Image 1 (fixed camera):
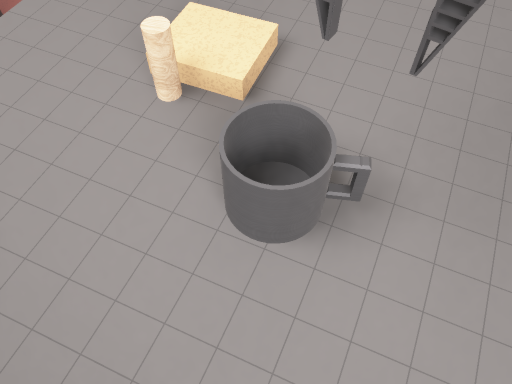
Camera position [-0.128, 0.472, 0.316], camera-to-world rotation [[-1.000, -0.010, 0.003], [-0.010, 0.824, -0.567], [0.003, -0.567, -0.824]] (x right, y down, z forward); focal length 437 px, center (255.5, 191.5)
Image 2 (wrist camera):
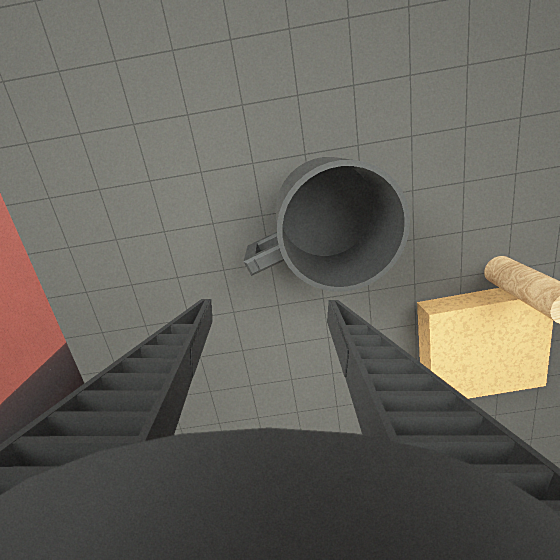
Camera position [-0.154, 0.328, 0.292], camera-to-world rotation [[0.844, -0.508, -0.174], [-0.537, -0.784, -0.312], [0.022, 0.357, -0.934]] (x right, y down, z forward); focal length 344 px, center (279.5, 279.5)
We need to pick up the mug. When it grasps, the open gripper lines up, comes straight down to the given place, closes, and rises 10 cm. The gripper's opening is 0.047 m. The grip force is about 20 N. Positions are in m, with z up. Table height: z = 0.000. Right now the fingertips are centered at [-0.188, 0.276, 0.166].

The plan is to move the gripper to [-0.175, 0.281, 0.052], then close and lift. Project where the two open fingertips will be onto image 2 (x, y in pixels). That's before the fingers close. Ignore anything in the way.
[250, 223] and [316, 224]

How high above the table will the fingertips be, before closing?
0.052 m

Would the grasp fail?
No
